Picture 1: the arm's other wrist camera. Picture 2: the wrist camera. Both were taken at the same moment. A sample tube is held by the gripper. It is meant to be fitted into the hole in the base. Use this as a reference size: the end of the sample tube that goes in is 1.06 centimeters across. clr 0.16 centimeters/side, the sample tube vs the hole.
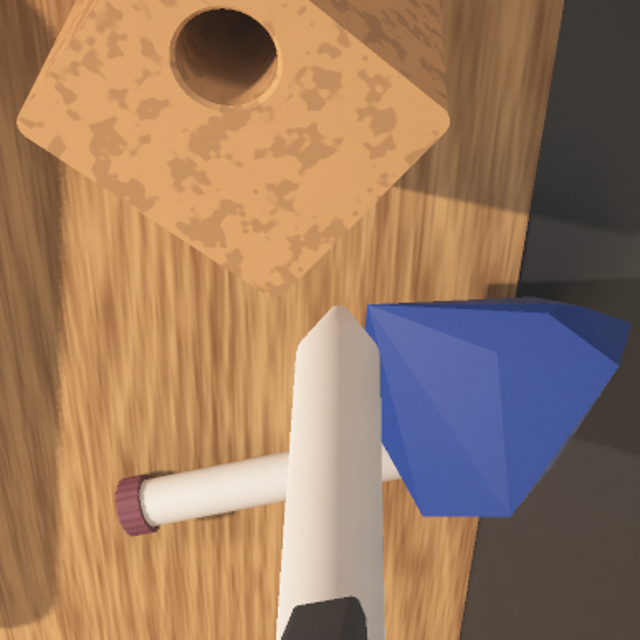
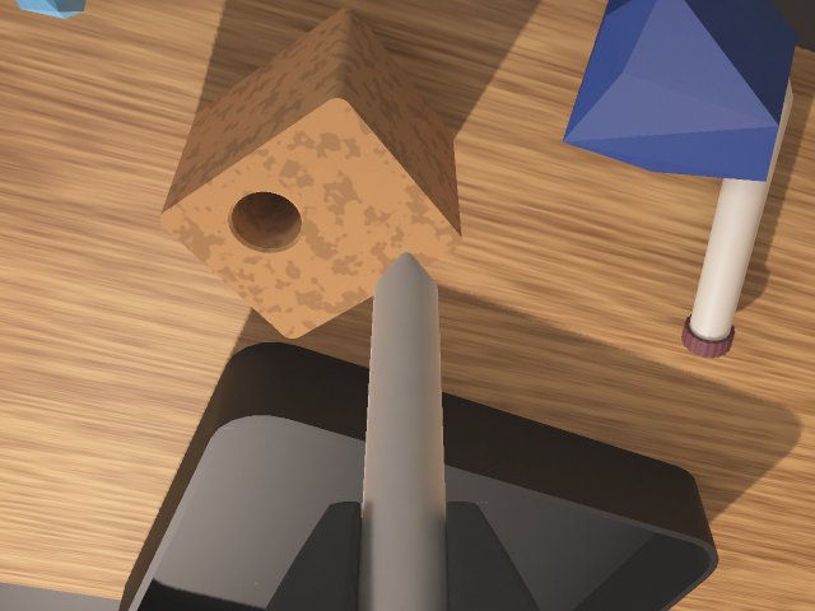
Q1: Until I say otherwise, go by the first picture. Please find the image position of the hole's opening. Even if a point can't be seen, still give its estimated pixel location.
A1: (225, 60)
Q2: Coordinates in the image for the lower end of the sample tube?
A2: (339, 313)
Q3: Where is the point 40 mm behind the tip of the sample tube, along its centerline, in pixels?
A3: (333, 538)
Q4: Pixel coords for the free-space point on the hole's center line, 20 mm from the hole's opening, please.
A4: (208, 134)
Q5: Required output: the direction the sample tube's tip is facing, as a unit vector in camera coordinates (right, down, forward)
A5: [0.00, -0.64, 0.77]
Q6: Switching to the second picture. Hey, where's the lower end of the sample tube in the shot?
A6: (406, 258)
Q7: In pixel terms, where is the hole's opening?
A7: (266, 222)
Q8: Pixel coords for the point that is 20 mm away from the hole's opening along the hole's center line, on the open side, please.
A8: (254, 287)
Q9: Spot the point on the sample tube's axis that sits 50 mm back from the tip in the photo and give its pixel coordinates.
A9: (404, 489)
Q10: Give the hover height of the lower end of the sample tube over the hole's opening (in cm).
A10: 2.31 cm
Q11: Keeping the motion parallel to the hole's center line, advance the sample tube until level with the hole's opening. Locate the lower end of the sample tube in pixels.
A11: (405, 184)
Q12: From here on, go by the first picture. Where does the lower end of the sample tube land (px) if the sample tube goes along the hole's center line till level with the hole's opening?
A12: (344, 218)
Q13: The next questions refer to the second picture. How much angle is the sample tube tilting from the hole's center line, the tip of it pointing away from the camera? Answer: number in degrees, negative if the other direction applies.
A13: 1
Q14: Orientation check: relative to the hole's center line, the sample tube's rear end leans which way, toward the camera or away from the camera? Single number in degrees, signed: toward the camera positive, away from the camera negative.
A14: 1
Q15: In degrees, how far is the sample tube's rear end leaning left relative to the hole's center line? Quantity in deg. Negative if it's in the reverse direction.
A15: 1
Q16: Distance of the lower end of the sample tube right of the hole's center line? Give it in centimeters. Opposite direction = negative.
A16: 2.62
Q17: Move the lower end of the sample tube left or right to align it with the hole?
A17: left
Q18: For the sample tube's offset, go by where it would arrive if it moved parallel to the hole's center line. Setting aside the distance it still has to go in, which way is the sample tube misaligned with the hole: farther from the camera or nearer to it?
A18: Nearer
